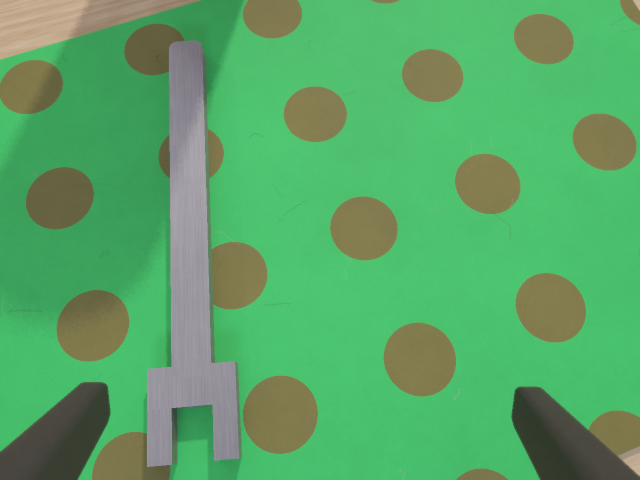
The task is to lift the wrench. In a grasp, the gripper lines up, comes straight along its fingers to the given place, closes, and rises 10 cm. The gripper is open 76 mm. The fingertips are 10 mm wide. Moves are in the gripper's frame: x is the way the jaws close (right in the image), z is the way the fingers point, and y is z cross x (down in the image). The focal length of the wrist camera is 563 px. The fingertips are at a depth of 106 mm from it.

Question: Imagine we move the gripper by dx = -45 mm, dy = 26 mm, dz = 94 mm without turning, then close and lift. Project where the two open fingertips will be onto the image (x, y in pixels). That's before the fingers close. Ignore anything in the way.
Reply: (81, 313) and (292, 316)

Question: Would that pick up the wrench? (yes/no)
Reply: yes

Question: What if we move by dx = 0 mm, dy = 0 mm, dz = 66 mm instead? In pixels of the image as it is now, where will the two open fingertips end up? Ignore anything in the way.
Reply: (186, 275) and (440, 278)

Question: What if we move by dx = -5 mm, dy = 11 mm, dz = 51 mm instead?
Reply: (157, 329) and (429, 332)

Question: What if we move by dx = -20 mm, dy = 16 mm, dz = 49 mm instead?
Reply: (104, 351) and (376, 354)

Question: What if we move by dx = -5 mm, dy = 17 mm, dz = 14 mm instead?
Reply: (115, 434) and (460, 437)

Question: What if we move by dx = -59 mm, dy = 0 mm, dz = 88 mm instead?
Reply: (23, 250) and (250, 253)
